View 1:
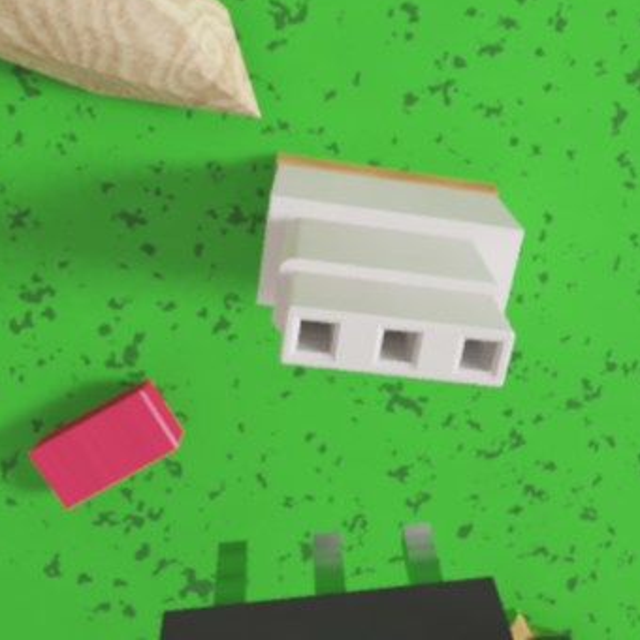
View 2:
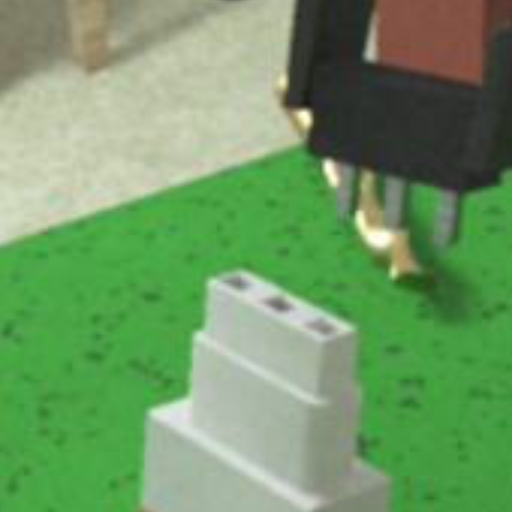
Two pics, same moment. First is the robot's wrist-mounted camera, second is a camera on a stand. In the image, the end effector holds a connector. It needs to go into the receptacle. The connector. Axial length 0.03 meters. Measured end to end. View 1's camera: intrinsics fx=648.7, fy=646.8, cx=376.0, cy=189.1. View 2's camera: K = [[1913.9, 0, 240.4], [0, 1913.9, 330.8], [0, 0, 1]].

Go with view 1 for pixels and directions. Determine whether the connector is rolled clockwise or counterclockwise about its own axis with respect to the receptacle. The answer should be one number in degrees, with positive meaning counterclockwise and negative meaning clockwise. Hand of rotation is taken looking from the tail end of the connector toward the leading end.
8
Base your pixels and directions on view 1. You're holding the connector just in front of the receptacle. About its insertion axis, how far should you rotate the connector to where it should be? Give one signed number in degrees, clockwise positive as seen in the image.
+8°
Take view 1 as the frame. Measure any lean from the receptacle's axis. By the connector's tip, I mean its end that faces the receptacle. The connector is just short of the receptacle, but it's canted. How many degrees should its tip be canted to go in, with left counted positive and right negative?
-4°
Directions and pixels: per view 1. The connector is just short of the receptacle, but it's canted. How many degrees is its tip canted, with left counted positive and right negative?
+4°
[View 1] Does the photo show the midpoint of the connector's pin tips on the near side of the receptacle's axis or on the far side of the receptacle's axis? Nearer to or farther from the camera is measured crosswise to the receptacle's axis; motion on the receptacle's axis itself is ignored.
Far side
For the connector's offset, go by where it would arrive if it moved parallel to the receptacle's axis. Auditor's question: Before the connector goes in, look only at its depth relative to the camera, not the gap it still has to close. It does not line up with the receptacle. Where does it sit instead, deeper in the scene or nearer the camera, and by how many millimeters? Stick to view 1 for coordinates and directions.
Deeper in the scene, 19.9 mm
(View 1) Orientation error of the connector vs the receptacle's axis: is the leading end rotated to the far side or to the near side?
Near side
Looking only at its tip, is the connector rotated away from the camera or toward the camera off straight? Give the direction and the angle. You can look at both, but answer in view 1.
Toward the camera, 6°
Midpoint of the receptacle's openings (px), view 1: x=398, y=348
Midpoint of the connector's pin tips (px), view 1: x=326, y=542
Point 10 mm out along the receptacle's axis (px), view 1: x=406, y=389
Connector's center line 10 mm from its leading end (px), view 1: x=332, y=616
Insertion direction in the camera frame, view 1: [-0.07, -0.29, 0.95]
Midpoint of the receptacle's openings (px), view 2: x=281, y=303
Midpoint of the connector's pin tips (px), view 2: x=395, y=227
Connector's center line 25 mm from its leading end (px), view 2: x=408, y=101
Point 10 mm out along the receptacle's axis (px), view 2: x=286, y=255
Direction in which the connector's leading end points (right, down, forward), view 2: [-0.08, 0.95, 0.31]
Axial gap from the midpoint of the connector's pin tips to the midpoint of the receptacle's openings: 13.5 mm
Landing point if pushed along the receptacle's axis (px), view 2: x=388, y=290
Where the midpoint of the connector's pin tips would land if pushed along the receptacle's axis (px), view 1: x=326, y=470
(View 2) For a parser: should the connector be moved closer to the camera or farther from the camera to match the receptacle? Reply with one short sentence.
It should be moved closer to the camera.
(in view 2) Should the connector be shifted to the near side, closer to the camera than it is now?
Yes
